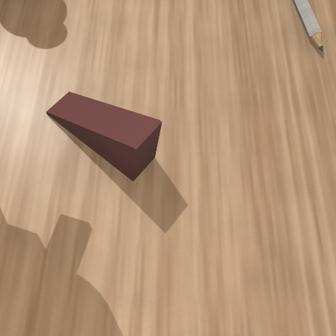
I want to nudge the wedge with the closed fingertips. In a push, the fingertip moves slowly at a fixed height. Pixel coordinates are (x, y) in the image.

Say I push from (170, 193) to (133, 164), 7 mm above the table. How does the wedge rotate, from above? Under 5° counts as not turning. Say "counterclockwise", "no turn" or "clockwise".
no turn
